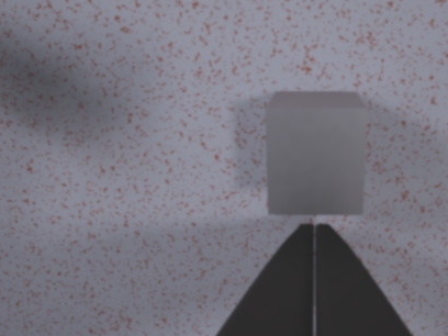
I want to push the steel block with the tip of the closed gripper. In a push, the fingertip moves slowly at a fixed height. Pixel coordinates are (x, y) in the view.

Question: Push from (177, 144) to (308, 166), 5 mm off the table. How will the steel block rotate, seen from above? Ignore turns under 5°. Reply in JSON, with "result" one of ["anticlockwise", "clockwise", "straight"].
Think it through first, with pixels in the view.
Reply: In the view, it goes mostly right.
The center of mass is at (315, 148). Projected to the push's height, it's at (315, 139).
The push's line passes below the center of mass.
Pushing right, below the center of mass, turns it counterclockwise.
Answer: {"result": "anticlockwise"}
